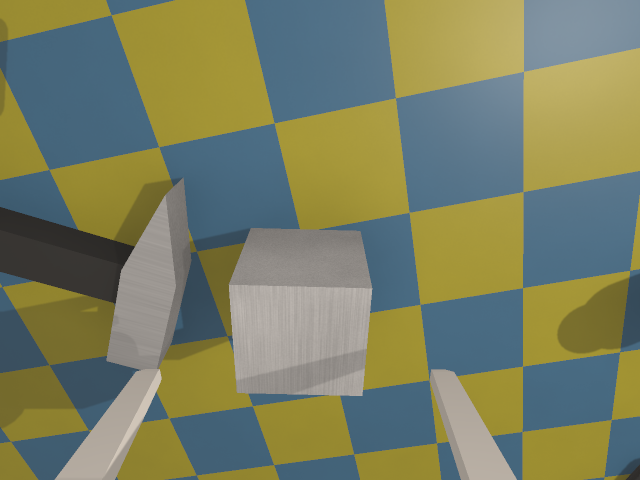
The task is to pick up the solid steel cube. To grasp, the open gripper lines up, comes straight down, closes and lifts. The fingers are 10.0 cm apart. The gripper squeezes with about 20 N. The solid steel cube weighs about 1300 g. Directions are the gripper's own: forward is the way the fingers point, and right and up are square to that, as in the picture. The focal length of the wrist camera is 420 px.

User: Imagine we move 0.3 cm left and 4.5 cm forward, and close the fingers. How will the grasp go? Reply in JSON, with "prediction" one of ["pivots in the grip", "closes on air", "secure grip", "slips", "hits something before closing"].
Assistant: {"prediction": "secure grip"}

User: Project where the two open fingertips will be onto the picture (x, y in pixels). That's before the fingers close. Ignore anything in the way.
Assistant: [188, 305] and [402, 305]

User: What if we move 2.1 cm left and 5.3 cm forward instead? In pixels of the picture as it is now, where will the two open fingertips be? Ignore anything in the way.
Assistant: [156, 296] and [362, 296]

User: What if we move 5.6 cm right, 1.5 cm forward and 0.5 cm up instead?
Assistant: [312, 336] and [564, 336]

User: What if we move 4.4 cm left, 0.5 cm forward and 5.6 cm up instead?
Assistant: [2, 229] and [308, 229]
